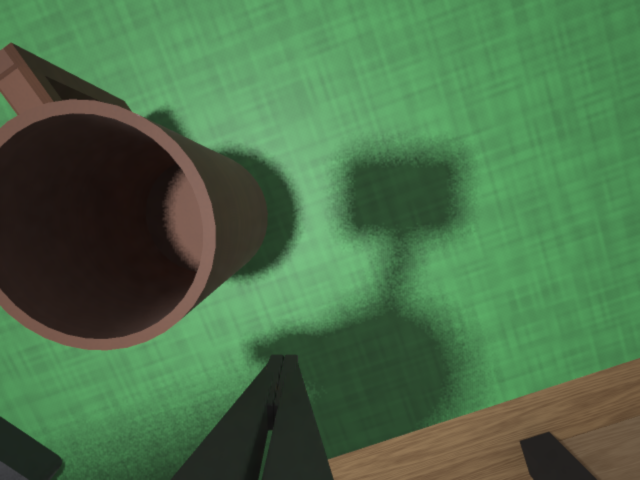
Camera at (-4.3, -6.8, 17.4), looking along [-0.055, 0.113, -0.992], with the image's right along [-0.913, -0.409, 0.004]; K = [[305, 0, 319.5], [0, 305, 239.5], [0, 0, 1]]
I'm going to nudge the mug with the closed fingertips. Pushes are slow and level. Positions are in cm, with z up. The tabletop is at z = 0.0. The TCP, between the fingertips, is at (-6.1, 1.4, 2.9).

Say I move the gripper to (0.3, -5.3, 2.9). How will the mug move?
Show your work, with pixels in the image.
The push goes from (284, 364) to (216, 191).
In the image, it goes mostly up.
The center of mass is at (165, 208). Projected to the push's height, it's at (175, 207).
The push's line passes right of the center of mass.
Pushing up, right of the center of mass, turns it counterclockwise.
Answer: It slides, and turns counterclockwise by about 25° (seen from above).

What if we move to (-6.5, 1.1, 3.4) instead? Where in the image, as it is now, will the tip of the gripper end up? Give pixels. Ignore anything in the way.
(293, 369)
